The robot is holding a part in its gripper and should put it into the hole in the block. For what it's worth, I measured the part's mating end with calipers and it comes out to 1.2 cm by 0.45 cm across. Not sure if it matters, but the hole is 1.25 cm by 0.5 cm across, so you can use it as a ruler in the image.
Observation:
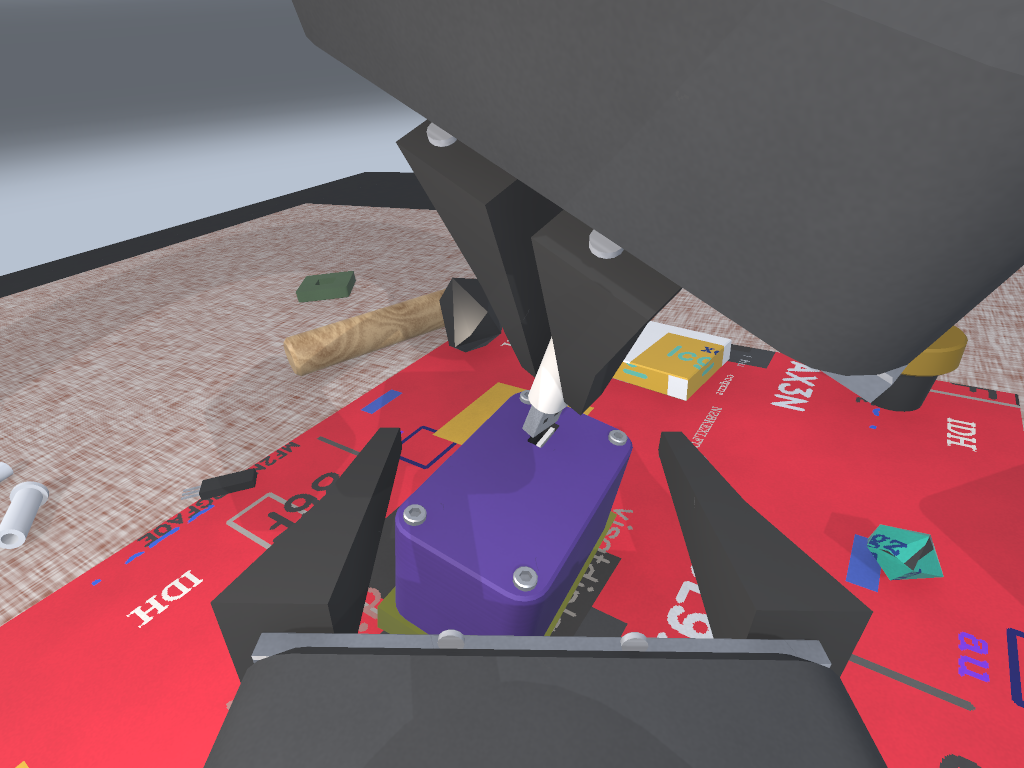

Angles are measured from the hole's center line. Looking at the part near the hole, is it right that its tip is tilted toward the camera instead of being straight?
No
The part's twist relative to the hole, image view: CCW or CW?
CW
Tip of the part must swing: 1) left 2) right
2
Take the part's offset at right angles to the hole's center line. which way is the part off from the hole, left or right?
left
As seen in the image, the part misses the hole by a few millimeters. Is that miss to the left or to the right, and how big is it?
To the left, 2 mm
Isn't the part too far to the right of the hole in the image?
No
